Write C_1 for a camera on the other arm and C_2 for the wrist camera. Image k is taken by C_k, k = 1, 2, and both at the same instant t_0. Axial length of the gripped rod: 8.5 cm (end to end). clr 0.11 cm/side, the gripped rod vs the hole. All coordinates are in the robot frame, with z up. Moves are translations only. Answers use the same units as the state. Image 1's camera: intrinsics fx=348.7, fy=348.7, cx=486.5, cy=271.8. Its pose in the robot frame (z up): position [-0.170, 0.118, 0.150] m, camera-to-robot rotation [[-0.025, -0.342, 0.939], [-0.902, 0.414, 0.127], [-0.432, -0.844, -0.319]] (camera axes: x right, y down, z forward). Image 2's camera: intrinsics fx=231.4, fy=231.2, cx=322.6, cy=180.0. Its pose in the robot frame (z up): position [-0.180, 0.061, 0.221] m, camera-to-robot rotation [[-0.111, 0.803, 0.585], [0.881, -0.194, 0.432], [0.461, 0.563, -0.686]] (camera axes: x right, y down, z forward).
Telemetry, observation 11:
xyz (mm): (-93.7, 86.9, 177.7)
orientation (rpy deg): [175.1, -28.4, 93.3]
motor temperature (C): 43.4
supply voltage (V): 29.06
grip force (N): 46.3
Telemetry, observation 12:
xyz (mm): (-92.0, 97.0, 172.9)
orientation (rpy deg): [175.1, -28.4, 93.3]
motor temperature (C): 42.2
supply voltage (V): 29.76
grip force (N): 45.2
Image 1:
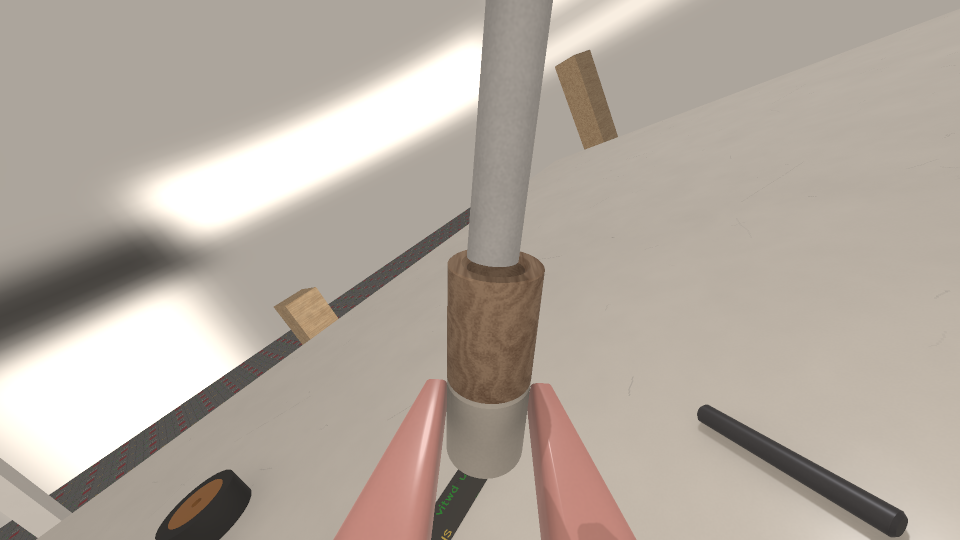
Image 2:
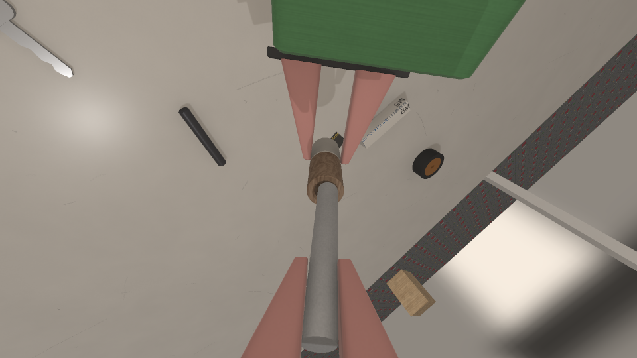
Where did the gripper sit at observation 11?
(-93.7, 86.9, 177.7)
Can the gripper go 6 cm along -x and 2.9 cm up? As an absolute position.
(-152.0, 97.0, 201.9)
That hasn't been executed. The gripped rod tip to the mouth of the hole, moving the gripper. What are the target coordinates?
(-88.7, 97.1, 170.3)
